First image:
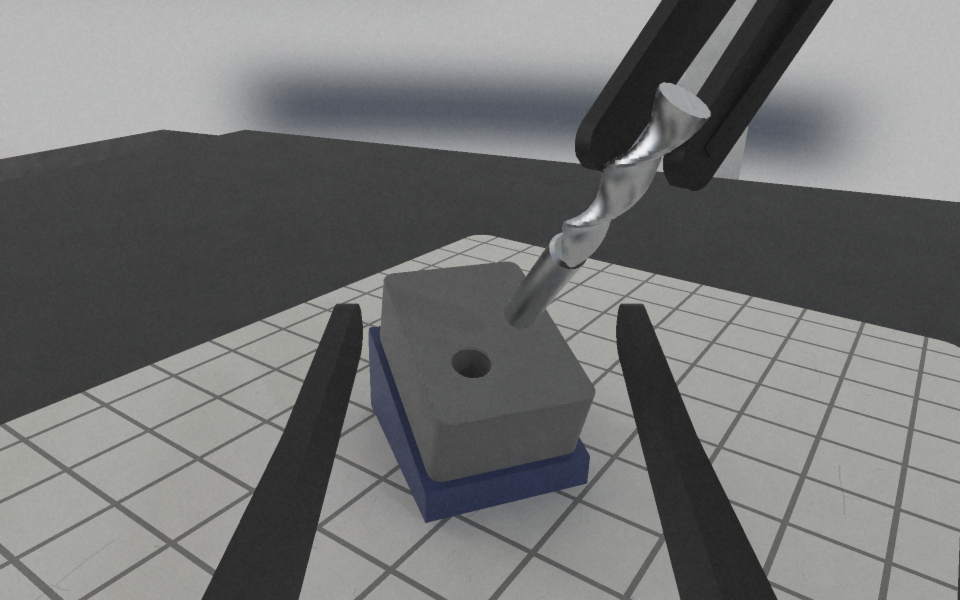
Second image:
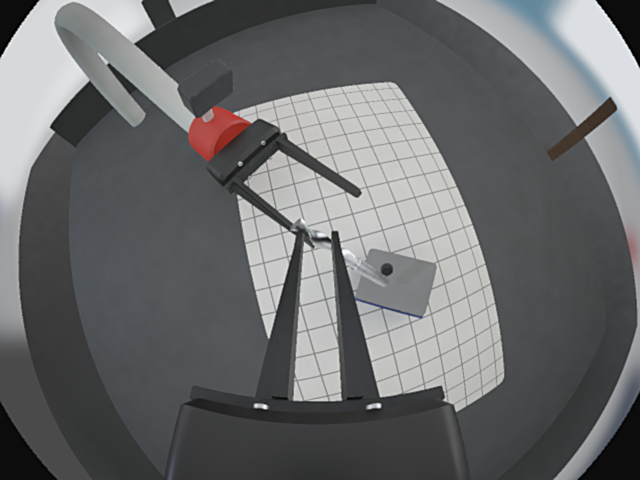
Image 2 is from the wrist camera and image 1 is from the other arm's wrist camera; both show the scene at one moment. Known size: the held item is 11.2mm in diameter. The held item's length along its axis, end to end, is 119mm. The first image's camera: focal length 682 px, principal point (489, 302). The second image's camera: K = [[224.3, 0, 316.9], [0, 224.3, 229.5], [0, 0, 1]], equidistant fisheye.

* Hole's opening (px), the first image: (471, 362)
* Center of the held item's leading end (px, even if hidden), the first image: (519, 314)
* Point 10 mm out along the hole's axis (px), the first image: (475, 341)
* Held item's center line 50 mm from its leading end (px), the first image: (565, 254)
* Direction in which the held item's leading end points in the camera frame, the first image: [-0.22, 0.35, 0.91]
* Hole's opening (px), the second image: (386, 269)
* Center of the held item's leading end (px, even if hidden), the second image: (384, 282)
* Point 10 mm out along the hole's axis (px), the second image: (386, 267)
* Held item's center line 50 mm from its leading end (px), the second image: (356, 264)
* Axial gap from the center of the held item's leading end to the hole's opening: 17.4 mm
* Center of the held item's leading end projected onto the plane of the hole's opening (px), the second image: (385, 284)
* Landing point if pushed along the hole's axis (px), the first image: (510, 350)

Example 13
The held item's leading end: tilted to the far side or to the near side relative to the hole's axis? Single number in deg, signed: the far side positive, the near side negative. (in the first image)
27

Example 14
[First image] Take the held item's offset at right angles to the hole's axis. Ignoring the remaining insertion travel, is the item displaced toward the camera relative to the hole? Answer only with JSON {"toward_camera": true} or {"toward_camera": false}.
{"toward_camera": false}

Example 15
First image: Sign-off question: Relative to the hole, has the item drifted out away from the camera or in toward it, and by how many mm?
Out away from the camera, 10.1 mm

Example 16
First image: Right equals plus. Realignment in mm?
-12.7 mm

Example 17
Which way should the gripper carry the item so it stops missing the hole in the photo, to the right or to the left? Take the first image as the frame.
It should carry it to the left.

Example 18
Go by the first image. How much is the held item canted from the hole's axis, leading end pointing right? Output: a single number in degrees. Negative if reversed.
-9

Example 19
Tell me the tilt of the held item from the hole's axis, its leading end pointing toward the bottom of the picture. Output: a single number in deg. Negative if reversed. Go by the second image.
14
